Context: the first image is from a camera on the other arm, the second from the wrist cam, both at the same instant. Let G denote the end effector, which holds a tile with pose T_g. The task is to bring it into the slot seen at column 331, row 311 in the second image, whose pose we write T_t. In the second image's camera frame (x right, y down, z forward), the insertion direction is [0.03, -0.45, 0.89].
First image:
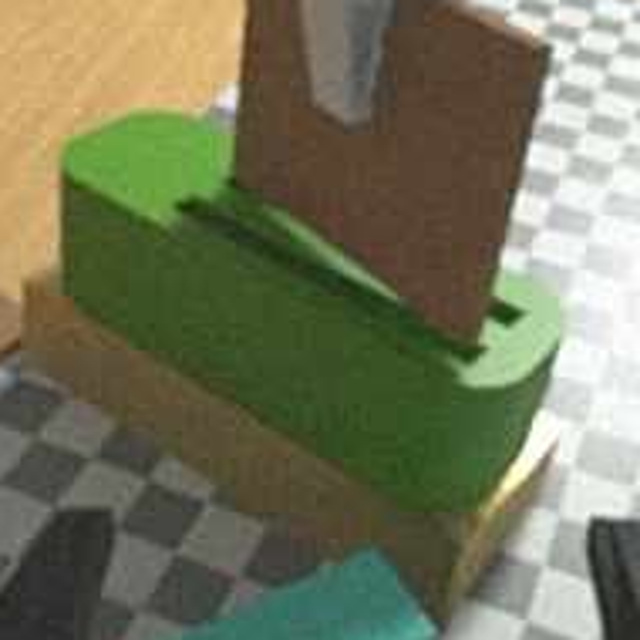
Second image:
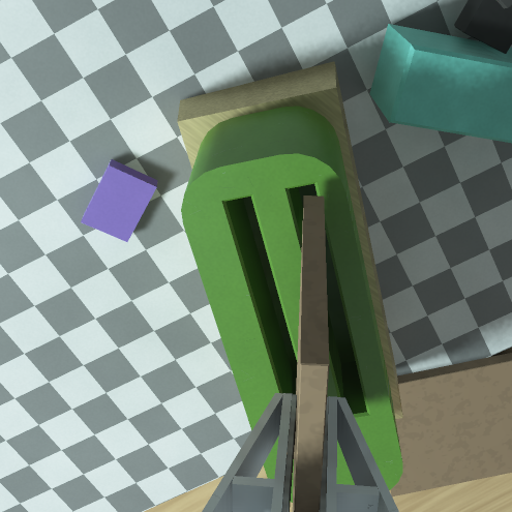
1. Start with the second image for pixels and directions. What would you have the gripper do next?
Twist the tile 14° anticlockwise, as seen from its back end. Shift the tile 5.8 mm to the right. Then slide it straight in.
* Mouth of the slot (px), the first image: (320, 273)
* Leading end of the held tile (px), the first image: (345, 249)
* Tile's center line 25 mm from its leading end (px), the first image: (363, 132)
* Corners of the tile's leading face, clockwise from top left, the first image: (230, 174), (247, 169), (481, 339), (464, 347)
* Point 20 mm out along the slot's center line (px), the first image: (333, 182)
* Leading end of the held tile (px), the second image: (308, 318)
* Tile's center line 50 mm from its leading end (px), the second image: (306, 490)
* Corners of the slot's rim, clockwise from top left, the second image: (288, 190), (314, 184), (367, 413), (345, 417)
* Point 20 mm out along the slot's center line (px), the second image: (335, 364)
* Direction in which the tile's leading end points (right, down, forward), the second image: [0.04, -0.48, 0.88]
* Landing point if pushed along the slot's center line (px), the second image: (307, 310)
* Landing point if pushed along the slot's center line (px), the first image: (342, 264)

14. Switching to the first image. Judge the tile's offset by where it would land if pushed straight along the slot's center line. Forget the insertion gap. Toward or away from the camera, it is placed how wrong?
Too far away from the camera
